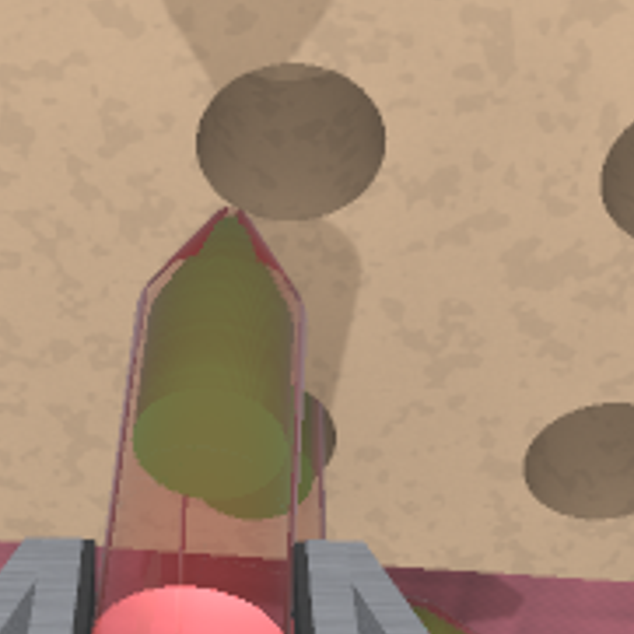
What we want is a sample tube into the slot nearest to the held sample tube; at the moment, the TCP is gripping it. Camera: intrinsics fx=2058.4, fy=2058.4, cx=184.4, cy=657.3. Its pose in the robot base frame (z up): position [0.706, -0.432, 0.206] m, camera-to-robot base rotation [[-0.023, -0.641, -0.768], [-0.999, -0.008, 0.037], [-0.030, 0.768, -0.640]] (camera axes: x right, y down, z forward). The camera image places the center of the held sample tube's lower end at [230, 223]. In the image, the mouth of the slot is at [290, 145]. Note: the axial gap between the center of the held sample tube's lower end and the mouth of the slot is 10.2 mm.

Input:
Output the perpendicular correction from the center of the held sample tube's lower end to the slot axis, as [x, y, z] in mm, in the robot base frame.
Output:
[2.0, -6.0, 0.0]
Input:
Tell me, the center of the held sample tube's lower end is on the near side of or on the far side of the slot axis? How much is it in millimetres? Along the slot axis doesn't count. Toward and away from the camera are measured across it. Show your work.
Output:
Tip at [230, 223], slot at [290, 145]
Gap along the axis ≈ 10.2 mm
Pushed straight in, it lands at [232, 161]
Its miss has a component of 16.2 px to the far side
Scale that way ≈ 8.04 px/mm
Offset = 16.2 / 8.04 = 2.0 mm
Answer: far side, 2.0 mm
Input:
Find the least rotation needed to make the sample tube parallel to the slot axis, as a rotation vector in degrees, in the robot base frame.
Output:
[3, 0, 0]
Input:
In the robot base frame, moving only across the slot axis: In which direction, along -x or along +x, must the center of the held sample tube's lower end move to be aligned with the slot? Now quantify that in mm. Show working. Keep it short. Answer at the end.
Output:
Move right ≈ 6.0 mm, along [0.00, -1.00, 0.00]
Move to the far side ≈ -2.0 mm, along [-1.00, 0.00, 0.00]
x: 6.0 × 0.0 + -2.0 × -1.0 = 2.0 mm
Answer: +x, 2.0 mm
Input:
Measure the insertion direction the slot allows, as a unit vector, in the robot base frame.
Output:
[0.00, 0.00, -1.00]
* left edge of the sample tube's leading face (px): [210, 222]
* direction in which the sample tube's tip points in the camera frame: [0.07, -0.77, 0.64]
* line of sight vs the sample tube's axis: 38°
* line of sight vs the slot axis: 36°
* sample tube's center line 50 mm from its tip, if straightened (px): [221, 596]
